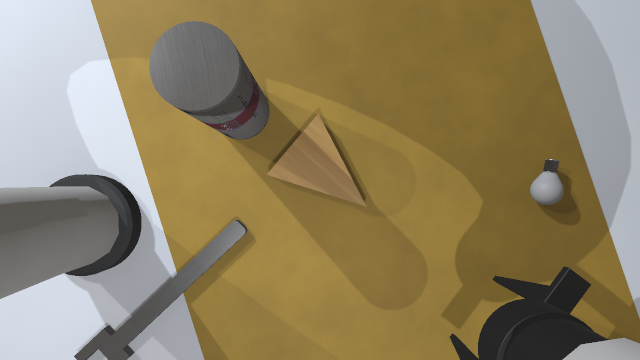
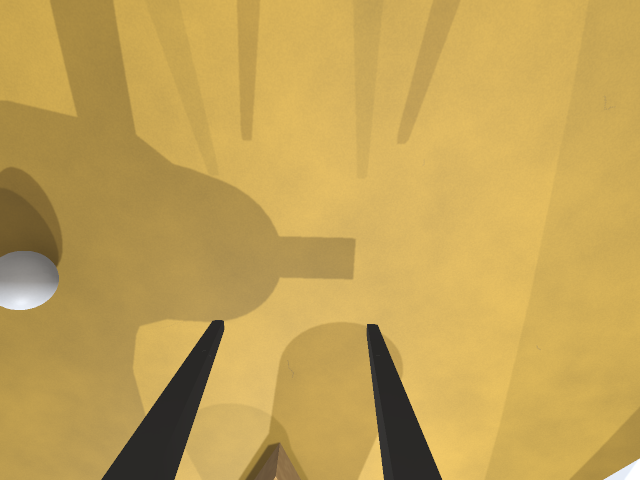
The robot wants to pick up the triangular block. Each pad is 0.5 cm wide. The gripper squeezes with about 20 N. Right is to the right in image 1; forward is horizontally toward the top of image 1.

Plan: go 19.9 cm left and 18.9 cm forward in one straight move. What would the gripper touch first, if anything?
The can
